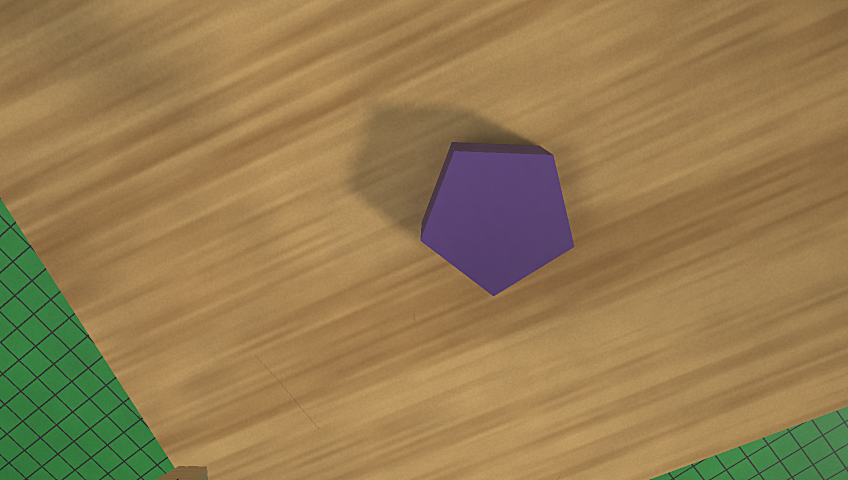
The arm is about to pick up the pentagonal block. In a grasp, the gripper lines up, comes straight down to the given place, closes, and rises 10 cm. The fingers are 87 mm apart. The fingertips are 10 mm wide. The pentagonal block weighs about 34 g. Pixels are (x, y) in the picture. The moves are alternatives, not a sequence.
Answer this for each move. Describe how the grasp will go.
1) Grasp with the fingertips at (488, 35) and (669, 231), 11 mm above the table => The fingers miss it, and close on air.
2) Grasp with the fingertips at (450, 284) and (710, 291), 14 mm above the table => A finger catches its edge, and pushes it aside.
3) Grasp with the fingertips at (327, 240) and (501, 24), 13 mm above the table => The fingers miss it, and close on air.
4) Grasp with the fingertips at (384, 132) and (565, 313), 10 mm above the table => It's held firmly, and lifts cleanly.
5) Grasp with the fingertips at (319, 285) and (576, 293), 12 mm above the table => A finger catches its edge, and pushes it aside.
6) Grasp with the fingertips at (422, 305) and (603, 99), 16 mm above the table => It's held firmly, and lifts cleanly.
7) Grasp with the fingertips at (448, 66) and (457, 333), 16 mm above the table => It's held firmly, and lifts cleanly.
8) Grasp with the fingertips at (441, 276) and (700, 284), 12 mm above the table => A finger catches its edge, and pushes it aside.
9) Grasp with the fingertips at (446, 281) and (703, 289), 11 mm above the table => A finger catches its edge, and pushes it aside.
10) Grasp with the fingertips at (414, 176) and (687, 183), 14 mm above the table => It's held firmly, and lifts cleanly.
